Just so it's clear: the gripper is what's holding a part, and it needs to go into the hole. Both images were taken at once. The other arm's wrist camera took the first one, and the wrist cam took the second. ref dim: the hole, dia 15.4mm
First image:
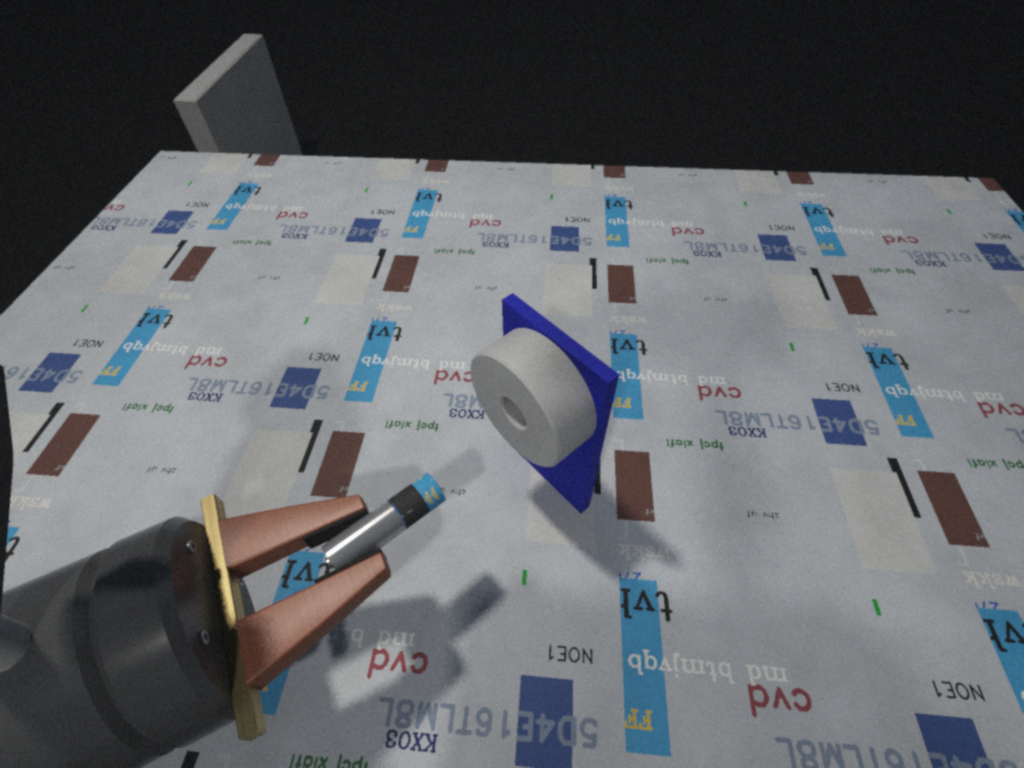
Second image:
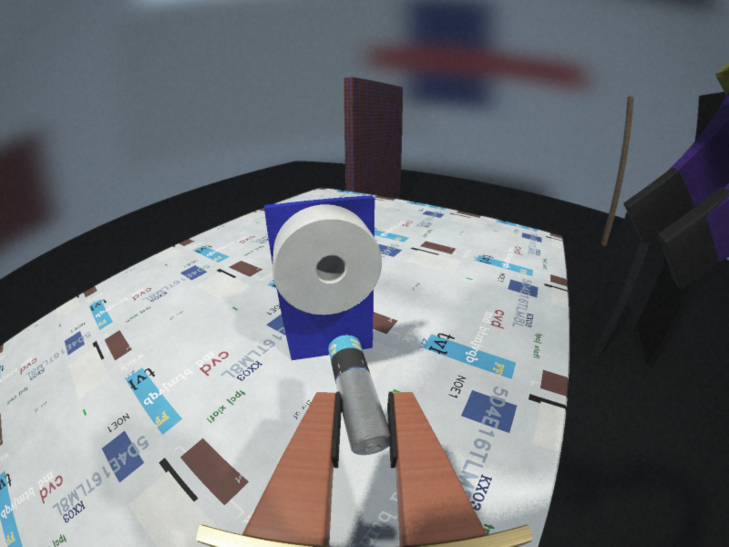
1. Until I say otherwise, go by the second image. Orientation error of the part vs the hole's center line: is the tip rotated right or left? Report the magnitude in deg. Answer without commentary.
1° right

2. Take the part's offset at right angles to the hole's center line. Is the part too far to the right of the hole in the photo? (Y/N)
N

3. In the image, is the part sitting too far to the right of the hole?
No

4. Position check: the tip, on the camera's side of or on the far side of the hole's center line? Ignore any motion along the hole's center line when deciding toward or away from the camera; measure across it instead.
Far side

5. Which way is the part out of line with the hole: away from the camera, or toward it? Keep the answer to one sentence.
It is out of line away from the camera.
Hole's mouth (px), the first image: x=513, y=413
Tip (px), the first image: x=436, y=486
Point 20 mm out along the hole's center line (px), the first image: x=477, y=439
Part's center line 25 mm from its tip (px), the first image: x=385, y=522
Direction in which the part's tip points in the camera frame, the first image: [0.76, -0.51, 0.40]
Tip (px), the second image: x=344, y=346
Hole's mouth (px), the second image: x=331, y=269
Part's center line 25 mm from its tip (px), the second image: x=356, y=390
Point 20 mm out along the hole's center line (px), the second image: x=337, y=289
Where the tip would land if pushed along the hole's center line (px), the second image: x=330, y=294
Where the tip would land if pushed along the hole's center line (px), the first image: x=511, y=431

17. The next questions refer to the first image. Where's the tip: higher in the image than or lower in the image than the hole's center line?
Lower

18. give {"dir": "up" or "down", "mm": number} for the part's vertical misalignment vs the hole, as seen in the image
{"dir": "down", "mm": 6}
